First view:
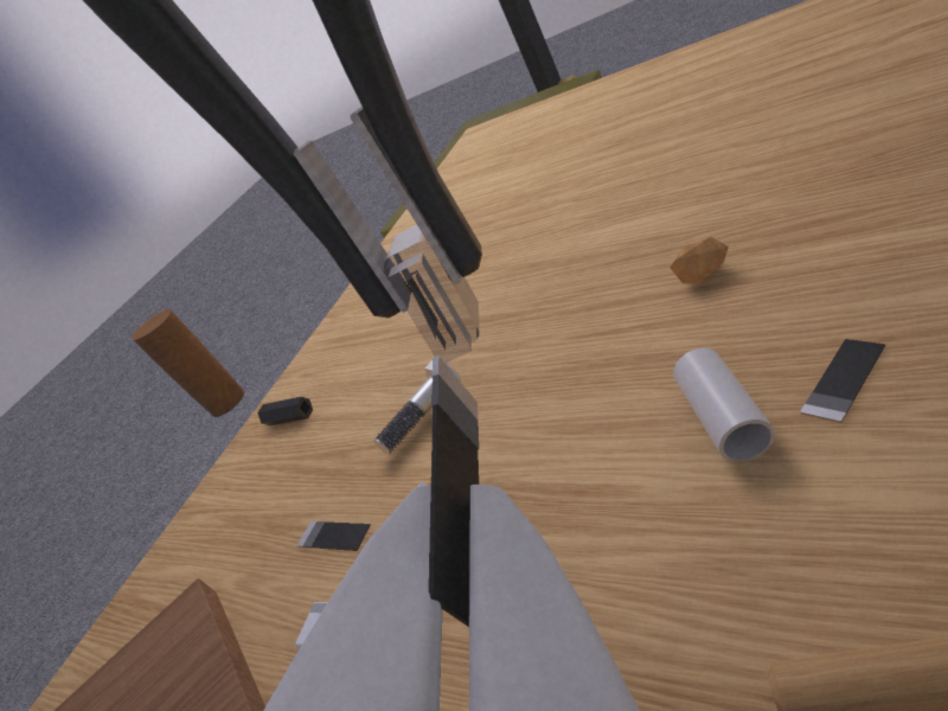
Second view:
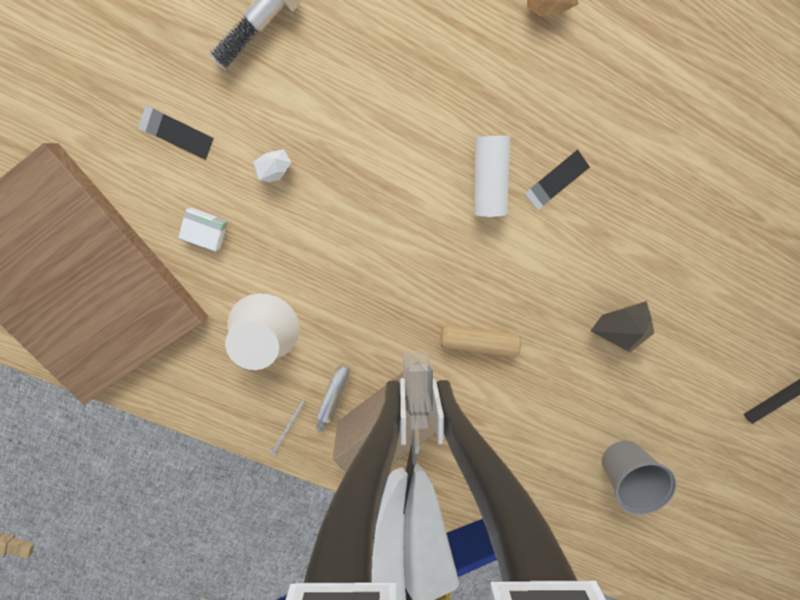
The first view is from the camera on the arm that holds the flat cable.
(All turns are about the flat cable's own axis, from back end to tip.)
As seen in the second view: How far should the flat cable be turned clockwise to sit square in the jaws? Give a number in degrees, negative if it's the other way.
-27
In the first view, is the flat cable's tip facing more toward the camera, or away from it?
away
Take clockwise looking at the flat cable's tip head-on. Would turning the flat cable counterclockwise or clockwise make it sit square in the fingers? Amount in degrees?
counterclockwise, 27°
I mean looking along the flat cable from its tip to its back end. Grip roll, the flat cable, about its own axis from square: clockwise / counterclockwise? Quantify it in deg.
clockwise, 27°
